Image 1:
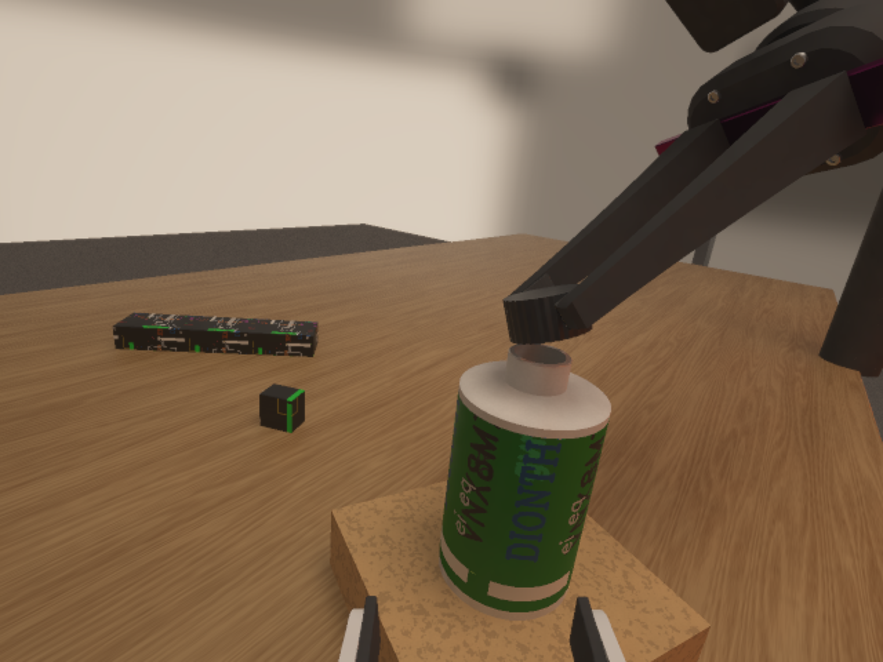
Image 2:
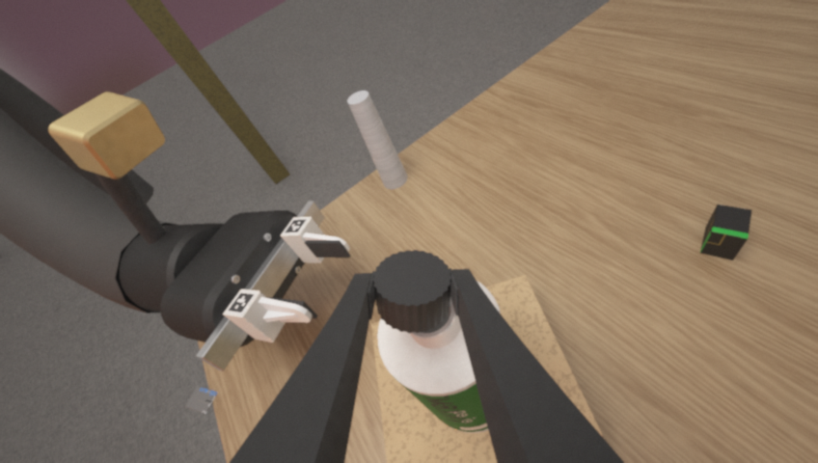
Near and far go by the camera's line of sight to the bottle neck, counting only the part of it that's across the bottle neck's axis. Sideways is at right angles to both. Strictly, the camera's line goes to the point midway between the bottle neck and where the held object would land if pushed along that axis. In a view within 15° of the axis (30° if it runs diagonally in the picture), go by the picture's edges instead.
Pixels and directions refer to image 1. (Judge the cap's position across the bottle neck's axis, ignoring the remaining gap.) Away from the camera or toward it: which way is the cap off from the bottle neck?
toward

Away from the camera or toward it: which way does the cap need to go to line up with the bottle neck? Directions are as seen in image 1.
away

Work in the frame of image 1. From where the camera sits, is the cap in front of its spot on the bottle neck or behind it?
in front

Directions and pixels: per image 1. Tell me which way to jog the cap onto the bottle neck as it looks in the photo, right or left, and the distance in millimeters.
Left, 2.1 millimeters

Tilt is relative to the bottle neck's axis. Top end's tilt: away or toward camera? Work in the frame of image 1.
away

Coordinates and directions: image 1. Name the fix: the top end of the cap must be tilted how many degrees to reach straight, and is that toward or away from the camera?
6 degrees toward the camera

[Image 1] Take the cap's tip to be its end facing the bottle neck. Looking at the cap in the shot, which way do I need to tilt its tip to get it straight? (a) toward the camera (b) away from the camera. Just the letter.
b

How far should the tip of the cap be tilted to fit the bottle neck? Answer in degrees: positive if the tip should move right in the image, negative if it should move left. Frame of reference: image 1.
-19°

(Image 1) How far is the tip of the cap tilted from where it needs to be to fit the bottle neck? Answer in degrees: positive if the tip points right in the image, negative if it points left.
+19°

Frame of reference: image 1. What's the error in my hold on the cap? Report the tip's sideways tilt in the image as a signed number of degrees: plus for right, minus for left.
19°
